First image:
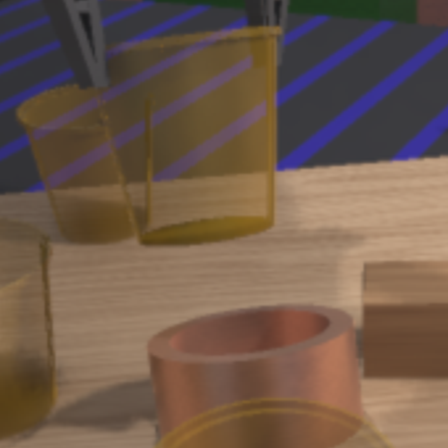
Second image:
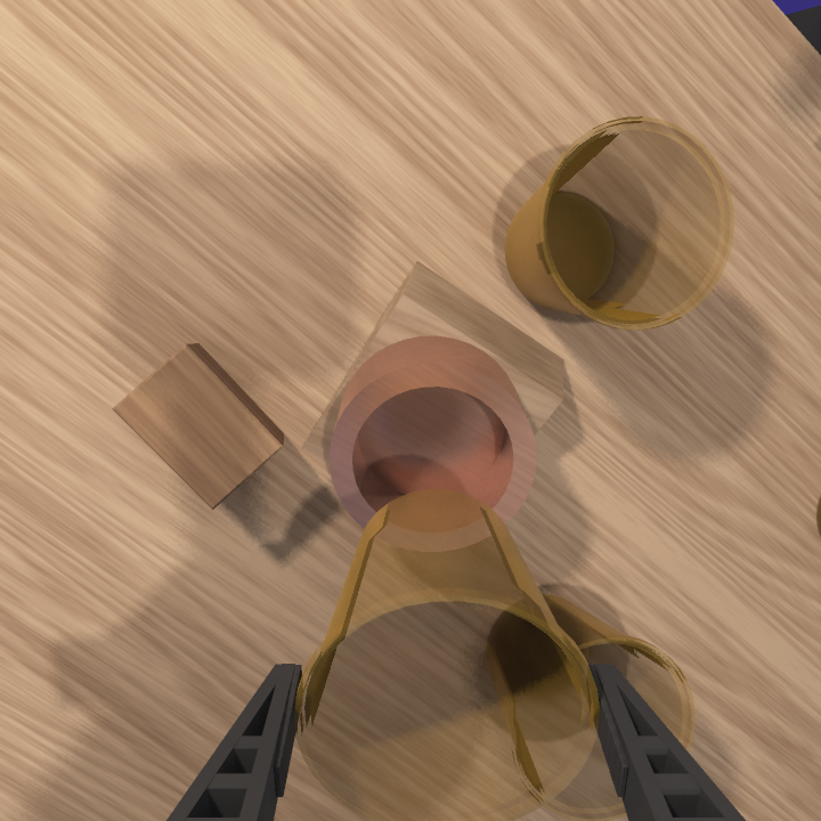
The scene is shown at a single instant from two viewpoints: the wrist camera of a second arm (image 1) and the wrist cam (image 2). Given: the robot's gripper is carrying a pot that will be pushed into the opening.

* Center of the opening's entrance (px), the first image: (250, 331)
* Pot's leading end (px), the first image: (206, 232)
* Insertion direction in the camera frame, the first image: [0.12, 0.96, 0.24]
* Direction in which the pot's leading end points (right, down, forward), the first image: [0.12, 0.96, 0.25]
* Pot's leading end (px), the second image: (435, 559)
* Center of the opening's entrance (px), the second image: (432, 462)
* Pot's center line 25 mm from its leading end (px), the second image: (440, 627)
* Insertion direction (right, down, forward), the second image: [0.00, -0.36, 0.93]
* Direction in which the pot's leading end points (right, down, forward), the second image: [0.00, -0.35, 0.94]
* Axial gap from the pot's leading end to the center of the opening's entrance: 26.2 mm
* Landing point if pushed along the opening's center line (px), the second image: (432, 505)
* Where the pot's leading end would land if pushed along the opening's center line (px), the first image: (219, 326)
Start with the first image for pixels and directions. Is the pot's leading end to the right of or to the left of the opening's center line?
Left
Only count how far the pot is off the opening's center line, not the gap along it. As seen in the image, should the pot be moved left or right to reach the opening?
Right
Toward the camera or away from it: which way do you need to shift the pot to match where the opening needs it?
Toward
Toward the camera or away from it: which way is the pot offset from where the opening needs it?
Away
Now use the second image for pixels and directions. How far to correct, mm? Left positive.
-0.9 mm
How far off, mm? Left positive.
0.9 mm
